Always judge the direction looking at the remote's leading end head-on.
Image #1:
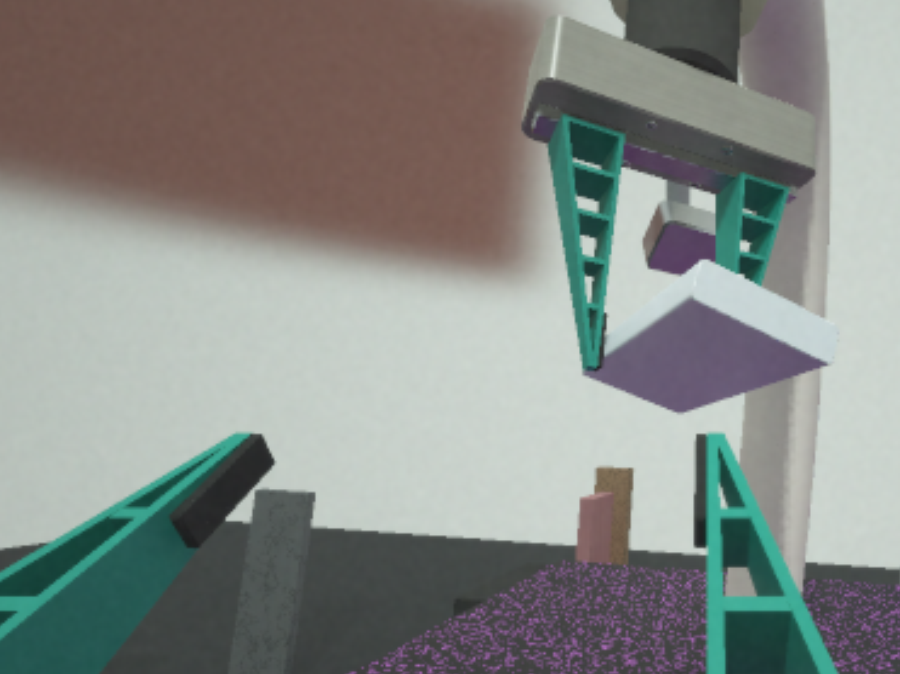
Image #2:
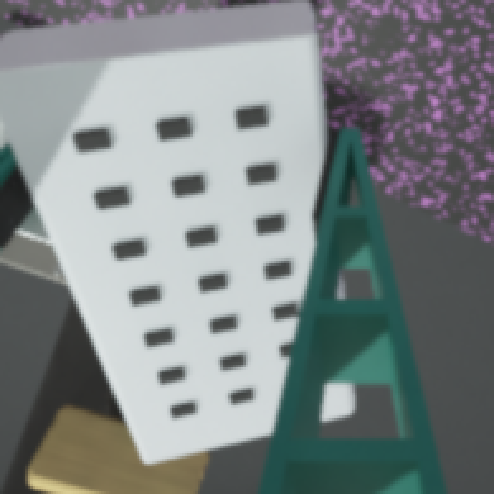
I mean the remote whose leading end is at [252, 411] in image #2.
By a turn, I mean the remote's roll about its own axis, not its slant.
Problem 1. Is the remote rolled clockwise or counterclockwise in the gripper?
clockwise

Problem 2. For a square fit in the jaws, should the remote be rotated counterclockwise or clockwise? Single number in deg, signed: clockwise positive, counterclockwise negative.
-14

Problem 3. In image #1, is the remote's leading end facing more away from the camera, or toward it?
toward
